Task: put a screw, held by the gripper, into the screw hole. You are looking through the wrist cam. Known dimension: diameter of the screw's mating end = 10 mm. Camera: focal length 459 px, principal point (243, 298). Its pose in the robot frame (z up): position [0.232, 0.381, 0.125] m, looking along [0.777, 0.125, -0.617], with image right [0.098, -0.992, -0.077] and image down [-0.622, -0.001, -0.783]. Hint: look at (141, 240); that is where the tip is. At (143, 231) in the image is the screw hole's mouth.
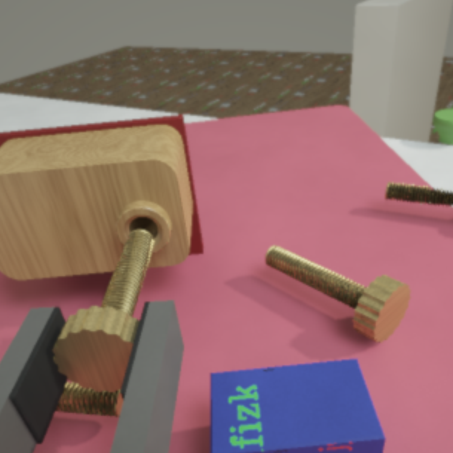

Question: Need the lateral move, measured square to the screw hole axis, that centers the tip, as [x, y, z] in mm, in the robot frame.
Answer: [0.0, -0.1, 0.1]

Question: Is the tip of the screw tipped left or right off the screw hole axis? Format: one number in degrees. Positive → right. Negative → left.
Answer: 3

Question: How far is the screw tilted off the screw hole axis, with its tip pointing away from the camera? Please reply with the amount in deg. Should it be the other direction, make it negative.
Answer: -2

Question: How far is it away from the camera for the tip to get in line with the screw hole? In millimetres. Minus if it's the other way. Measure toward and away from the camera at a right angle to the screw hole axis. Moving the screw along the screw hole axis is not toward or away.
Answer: -0.1

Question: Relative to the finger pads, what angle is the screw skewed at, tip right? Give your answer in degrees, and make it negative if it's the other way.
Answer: 0

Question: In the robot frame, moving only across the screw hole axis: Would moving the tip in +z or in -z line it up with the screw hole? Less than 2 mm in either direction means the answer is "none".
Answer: none

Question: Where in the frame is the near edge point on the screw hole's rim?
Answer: (146, 219)

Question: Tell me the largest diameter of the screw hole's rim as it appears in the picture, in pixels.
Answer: 30 px

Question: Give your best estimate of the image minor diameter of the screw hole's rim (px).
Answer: 25 px

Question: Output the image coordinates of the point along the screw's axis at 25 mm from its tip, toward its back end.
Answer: (127, 280)

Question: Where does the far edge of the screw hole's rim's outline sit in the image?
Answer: (140, 243)

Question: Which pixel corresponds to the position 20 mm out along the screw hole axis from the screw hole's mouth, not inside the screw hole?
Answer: (136, 260)

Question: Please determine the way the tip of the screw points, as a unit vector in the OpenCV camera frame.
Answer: [0.00, -0.62, 0.78]

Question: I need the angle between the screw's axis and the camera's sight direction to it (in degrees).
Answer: 34°

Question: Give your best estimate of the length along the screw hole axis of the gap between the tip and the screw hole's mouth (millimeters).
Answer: 6.2 mm

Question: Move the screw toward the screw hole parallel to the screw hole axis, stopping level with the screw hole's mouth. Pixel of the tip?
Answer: (143, 232)

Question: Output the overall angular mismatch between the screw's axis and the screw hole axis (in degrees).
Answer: 4°
